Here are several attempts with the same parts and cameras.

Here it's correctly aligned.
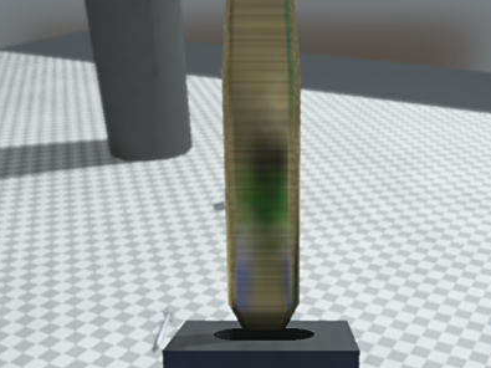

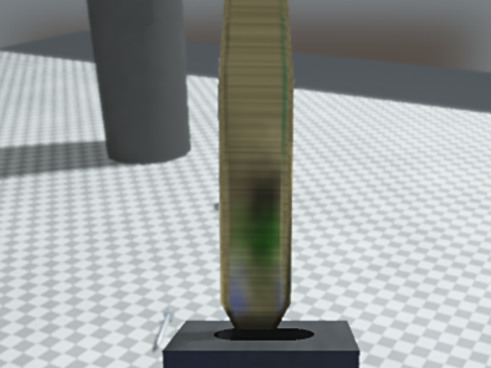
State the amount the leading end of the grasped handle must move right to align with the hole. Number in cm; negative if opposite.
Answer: 0.1

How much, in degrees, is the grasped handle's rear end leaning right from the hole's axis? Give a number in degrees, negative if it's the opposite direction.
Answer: 1

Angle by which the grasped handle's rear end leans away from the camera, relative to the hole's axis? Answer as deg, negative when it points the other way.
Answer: 4

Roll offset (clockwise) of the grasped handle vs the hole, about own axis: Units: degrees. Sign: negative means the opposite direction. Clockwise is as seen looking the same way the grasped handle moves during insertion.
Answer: 0

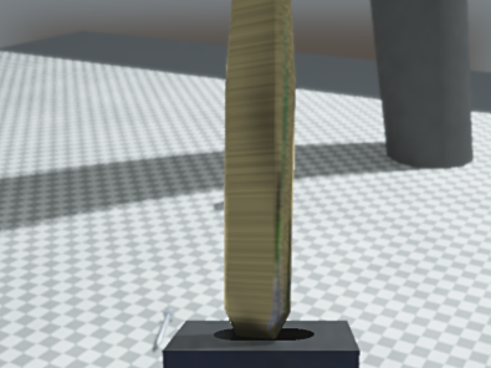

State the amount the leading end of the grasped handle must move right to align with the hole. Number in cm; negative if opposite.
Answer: 0.1

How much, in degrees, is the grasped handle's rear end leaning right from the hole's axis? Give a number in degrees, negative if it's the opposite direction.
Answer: 2

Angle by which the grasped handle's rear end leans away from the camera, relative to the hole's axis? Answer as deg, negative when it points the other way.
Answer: 6

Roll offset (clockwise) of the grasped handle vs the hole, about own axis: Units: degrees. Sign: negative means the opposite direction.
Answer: 30

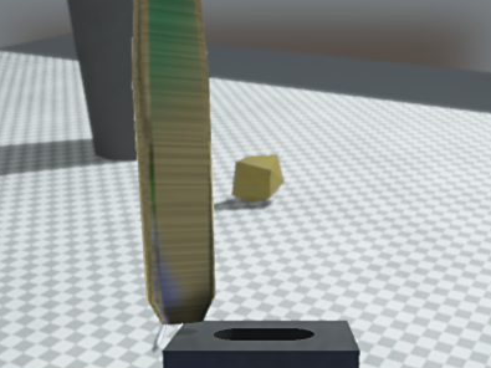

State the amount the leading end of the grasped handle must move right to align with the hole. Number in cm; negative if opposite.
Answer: 1.3

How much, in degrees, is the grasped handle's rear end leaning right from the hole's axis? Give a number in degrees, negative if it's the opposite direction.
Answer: 0

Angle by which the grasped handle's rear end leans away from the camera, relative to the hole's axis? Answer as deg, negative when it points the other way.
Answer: 0

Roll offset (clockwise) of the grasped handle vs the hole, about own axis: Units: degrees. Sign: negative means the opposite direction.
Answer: -28

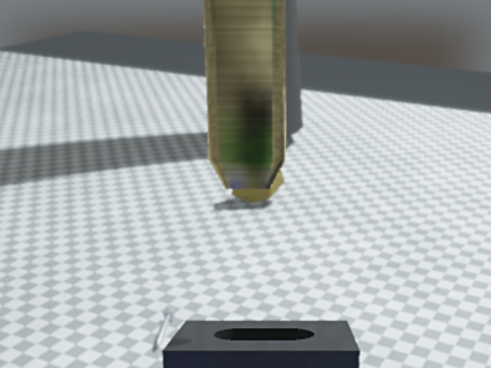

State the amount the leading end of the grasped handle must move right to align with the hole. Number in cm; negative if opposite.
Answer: 0.2

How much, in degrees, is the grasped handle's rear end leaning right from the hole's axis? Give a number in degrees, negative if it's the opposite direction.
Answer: 0

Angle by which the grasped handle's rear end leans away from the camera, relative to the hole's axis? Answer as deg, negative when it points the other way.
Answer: 0

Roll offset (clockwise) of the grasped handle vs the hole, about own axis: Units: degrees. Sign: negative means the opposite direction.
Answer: 0

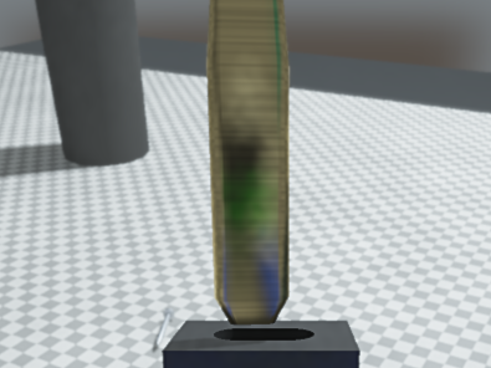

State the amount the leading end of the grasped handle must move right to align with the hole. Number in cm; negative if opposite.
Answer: 0.2

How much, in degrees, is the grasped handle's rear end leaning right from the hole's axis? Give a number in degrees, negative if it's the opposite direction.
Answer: 0

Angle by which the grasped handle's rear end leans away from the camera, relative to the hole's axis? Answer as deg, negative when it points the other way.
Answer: 0

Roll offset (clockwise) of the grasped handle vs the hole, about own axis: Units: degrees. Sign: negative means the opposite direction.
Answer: -6

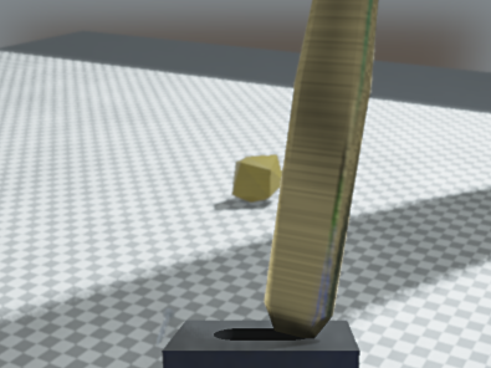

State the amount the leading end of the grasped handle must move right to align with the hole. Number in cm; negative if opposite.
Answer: -0.5

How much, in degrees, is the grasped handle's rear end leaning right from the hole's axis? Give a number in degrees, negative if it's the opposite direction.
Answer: 8

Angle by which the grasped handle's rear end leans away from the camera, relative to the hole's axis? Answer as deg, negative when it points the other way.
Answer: 1

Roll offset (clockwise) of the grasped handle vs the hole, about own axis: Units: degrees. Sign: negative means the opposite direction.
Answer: 25
